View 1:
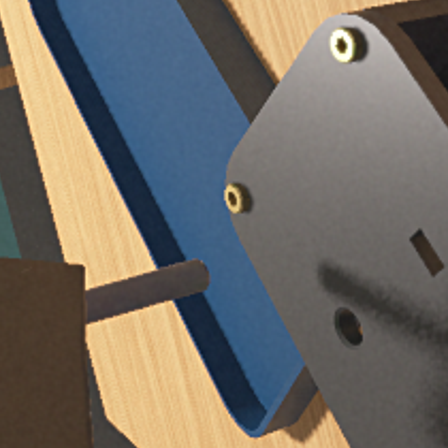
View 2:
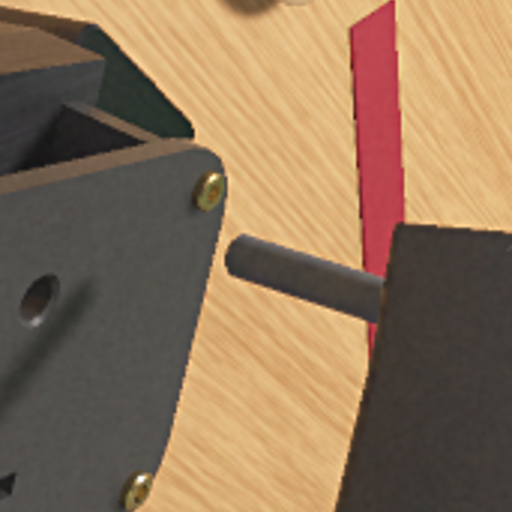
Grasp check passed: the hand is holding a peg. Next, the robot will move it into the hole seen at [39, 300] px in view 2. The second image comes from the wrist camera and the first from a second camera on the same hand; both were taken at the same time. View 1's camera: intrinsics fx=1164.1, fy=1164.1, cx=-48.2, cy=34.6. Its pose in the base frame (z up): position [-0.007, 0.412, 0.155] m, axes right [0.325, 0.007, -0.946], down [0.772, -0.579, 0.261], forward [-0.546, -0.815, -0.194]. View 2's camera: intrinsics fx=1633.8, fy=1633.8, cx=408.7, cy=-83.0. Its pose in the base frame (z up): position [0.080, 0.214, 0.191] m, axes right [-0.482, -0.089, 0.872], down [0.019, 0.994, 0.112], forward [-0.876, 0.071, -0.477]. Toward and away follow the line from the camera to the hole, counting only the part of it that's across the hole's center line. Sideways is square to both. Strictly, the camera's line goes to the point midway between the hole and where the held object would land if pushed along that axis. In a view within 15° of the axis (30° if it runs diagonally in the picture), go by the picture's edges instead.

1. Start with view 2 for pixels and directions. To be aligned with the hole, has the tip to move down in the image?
Yes
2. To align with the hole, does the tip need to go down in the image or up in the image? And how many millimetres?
12.6 mm down
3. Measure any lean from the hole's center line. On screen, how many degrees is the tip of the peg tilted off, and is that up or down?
6°, down
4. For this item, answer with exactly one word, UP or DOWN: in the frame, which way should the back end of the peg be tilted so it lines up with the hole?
DOWN
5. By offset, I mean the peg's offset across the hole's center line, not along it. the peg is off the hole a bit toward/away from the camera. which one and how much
away, 9.9 mm
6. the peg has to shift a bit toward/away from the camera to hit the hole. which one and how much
toward, 9.9 mm
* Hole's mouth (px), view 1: (348, 328)
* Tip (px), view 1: (204, 273)
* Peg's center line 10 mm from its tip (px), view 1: (138, 292)
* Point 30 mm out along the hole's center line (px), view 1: (147, 386)
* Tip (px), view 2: (233, 253)
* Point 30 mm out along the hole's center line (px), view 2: (284, 432)
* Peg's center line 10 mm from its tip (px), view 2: (315, 280)
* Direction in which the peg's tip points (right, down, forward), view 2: [-0.87, -0.17, 0.46]
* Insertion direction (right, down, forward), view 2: [-0.84, -0.29, 0.46]
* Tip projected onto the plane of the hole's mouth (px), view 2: (146, 211)
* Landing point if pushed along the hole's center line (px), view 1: (274, 255)
